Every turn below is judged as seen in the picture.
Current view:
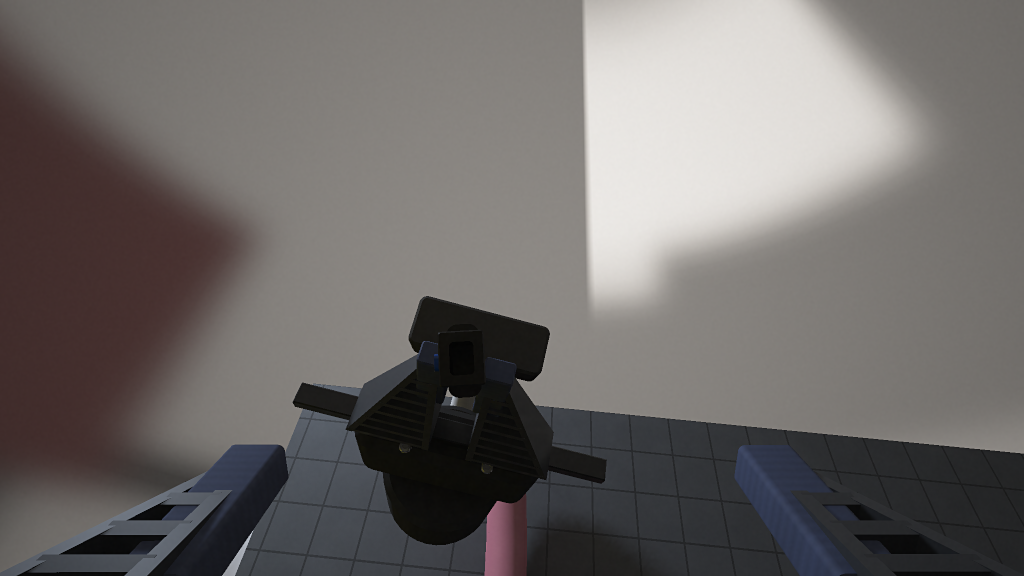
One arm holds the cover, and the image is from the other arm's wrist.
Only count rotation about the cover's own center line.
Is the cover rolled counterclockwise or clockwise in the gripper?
counterclockwise
